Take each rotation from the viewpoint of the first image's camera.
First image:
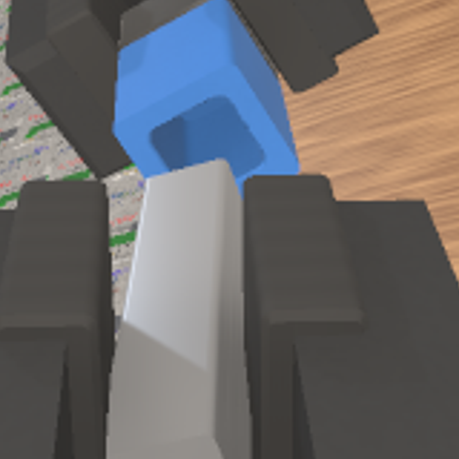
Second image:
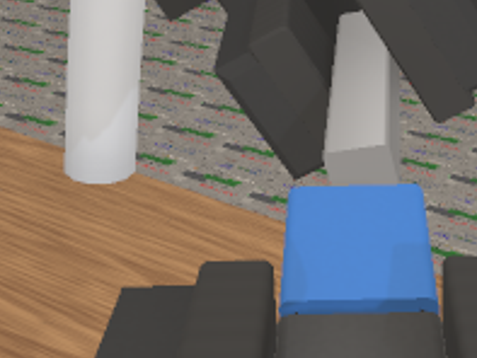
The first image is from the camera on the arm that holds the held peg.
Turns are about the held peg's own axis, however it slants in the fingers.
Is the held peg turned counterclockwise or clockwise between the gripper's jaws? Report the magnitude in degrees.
counterclockwise, 18°
